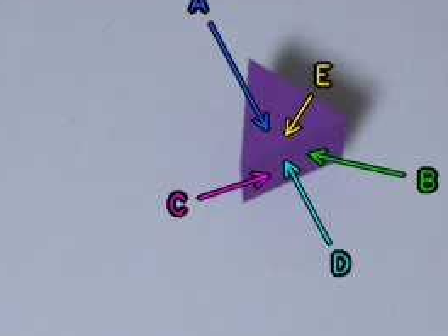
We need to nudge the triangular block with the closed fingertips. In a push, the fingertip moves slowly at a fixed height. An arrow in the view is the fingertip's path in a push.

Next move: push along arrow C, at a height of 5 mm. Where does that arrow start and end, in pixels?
From [199, 197] to [267, 175]

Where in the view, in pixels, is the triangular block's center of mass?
[278, 133]

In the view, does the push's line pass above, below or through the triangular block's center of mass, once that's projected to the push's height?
Below it

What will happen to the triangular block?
It slides, and turns counterclockwise by about 45° (seen from above).
